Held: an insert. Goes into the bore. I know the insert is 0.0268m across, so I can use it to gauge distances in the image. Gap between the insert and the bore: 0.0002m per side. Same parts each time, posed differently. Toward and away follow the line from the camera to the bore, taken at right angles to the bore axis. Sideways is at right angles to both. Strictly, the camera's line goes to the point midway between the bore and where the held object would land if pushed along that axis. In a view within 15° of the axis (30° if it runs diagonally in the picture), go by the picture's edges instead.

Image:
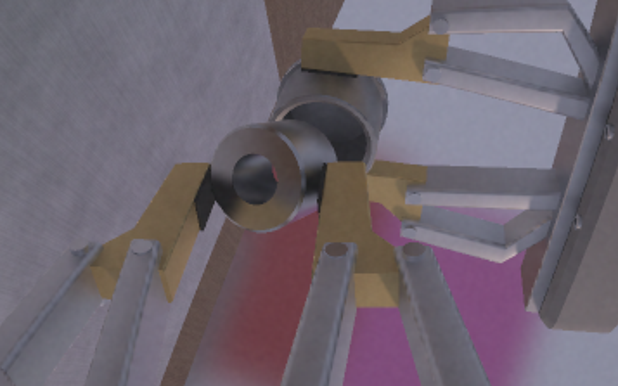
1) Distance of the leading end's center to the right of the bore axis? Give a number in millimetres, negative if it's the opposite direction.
-5.5

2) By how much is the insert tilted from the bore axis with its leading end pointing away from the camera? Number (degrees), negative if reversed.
22.6

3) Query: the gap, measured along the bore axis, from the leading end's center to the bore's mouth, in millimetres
14.2

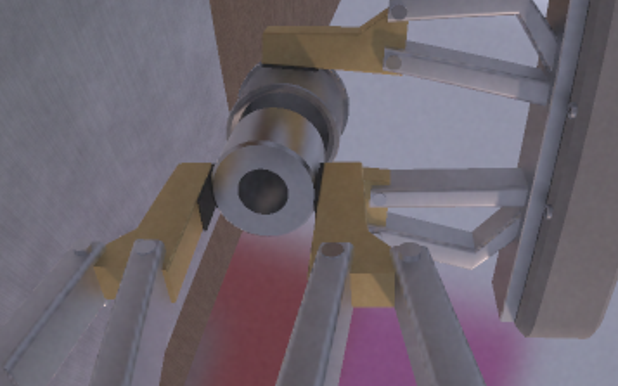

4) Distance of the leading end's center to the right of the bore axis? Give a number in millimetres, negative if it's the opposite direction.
0.0

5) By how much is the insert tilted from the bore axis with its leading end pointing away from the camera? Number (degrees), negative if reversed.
0.1

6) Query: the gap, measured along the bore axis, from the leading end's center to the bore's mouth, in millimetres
10.1

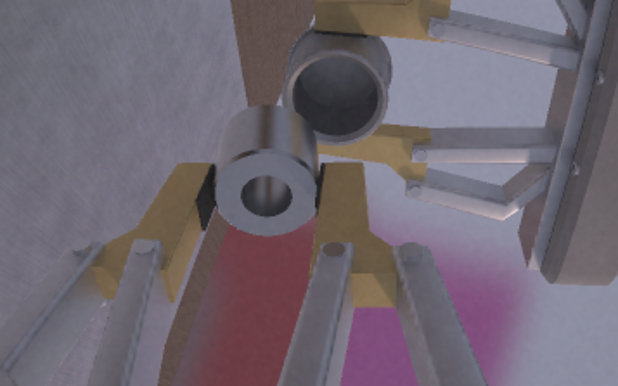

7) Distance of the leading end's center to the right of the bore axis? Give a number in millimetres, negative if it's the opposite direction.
-15.4

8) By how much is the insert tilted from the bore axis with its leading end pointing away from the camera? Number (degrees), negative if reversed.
-1.5

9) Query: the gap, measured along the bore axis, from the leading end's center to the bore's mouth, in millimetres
29.2

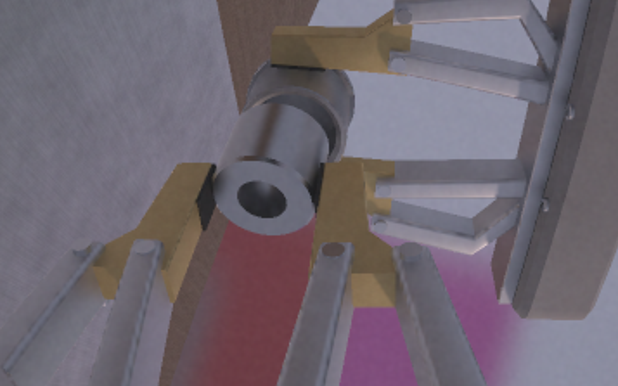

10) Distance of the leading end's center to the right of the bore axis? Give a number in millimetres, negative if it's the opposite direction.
-2.5

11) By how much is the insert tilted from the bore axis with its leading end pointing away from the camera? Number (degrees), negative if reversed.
-10.5

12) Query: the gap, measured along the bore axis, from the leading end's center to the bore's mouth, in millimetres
17.6

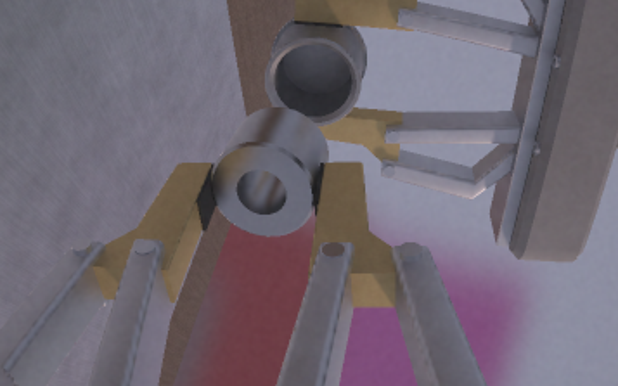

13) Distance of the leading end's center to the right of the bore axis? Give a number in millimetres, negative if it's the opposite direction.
-3.7

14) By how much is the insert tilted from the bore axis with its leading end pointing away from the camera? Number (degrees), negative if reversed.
1.3

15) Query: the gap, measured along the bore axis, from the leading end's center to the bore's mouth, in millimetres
48.6

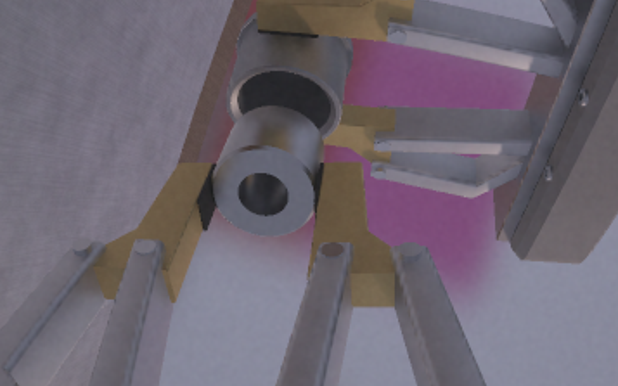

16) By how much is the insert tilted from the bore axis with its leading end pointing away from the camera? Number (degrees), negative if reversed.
20.1

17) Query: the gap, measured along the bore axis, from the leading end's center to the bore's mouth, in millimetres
12.9

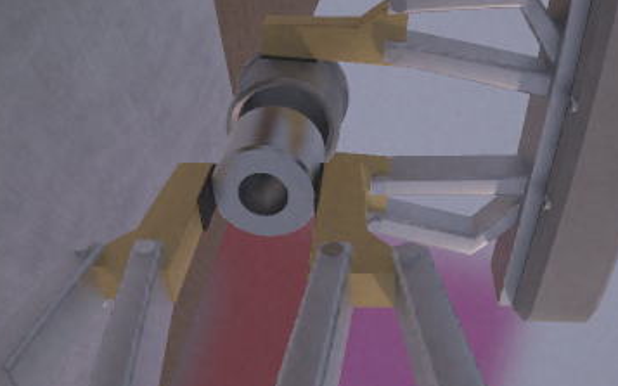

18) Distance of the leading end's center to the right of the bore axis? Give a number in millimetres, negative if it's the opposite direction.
0.0

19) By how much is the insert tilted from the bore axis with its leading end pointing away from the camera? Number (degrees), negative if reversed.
0.0

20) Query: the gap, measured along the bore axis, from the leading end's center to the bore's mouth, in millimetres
11.0

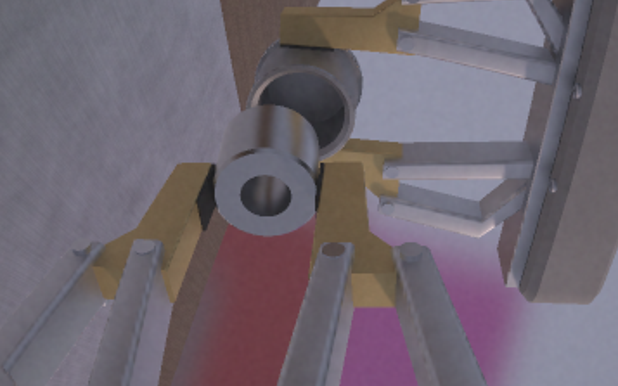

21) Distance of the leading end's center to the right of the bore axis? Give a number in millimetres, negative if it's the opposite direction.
-5.7

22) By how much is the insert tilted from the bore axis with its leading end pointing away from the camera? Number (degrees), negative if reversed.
-1.0

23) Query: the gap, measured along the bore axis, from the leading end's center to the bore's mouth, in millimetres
20.9
